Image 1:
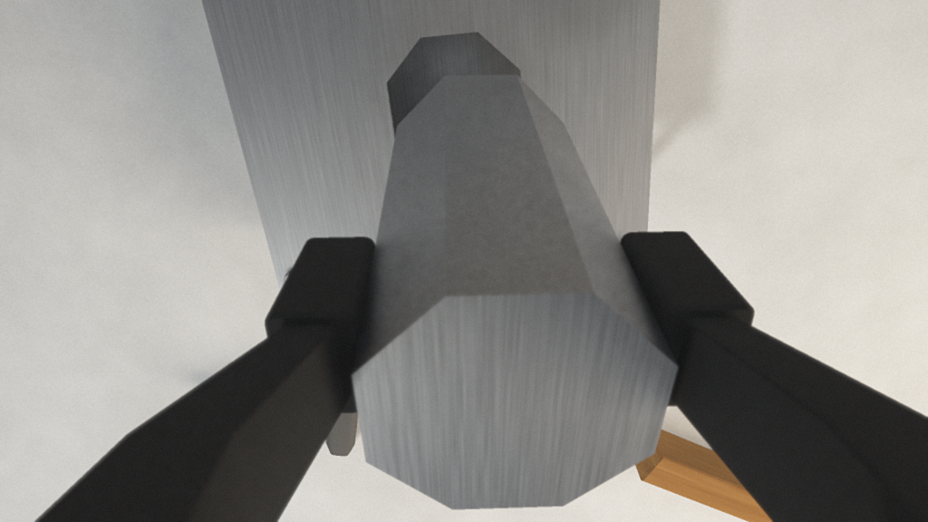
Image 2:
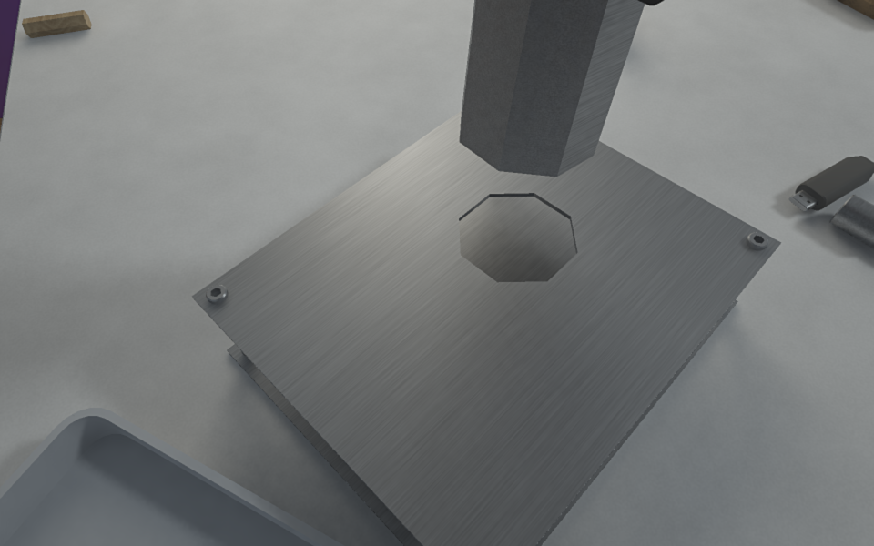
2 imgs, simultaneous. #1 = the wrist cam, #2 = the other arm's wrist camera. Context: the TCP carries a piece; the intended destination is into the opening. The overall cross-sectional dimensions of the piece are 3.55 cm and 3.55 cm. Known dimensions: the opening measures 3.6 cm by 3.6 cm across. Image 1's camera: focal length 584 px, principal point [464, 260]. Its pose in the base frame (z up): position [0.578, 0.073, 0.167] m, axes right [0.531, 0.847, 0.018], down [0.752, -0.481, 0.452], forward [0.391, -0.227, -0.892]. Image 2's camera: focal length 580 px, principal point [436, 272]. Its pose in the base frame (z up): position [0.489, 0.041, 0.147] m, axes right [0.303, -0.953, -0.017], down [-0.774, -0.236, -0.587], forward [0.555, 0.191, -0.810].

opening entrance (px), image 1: [455, 104]
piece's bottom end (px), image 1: [480, 156]
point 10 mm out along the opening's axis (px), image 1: [456, 113]
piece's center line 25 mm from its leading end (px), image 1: [487, 211]
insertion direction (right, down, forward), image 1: [-0.02, -0.45, 0.89]
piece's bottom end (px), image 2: [525, 132]
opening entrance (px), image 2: [516, 235]
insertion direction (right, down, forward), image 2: [0.02, 0.59, 0.81]
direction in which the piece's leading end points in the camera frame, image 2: [-0.07, 0.65, 0.75]
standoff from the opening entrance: 36.0 mm
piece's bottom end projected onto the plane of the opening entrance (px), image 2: [513, 220]
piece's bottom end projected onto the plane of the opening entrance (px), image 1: [474, 118]
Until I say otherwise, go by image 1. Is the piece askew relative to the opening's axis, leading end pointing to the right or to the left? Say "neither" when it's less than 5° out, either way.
neither
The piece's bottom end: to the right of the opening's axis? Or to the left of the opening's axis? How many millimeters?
right, 5.2 mm
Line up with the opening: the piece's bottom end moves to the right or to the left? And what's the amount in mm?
left, 5.2 mm
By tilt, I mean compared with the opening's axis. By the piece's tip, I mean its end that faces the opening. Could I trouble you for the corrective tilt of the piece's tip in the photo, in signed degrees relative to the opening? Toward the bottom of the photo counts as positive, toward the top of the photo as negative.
+7°
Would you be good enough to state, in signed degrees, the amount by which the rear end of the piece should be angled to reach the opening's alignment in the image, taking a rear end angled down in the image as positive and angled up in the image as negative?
-7°
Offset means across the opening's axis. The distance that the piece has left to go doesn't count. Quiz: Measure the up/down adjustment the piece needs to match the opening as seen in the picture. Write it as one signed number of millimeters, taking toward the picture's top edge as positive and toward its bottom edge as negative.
+3.6 mm
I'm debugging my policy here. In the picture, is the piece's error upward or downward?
Downward
